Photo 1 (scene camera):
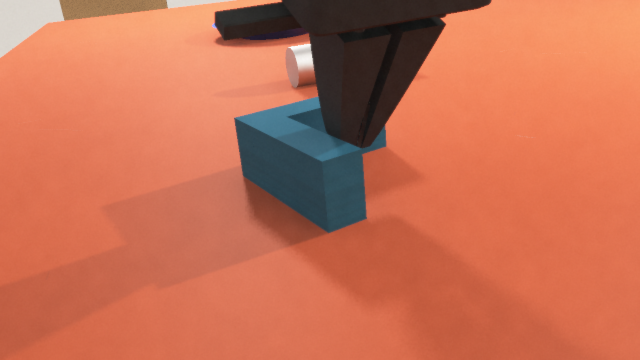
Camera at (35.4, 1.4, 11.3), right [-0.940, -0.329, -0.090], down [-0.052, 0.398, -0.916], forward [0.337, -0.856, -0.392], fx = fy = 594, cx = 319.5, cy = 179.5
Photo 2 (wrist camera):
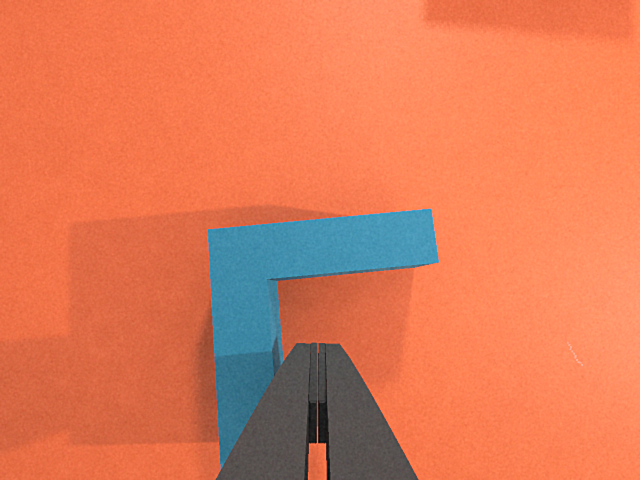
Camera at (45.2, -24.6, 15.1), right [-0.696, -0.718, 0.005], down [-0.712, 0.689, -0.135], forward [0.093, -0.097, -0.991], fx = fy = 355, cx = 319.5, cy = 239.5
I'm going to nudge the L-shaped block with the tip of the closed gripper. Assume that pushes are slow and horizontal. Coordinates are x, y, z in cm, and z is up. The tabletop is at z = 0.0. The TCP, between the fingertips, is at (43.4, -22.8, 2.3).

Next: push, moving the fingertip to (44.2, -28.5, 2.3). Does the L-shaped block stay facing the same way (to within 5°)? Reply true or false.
false

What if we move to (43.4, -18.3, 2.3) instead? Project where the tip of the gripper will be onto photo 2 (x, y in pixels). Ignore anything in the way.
(222, 457)

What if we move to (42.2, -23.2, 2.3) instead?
(349, 379)
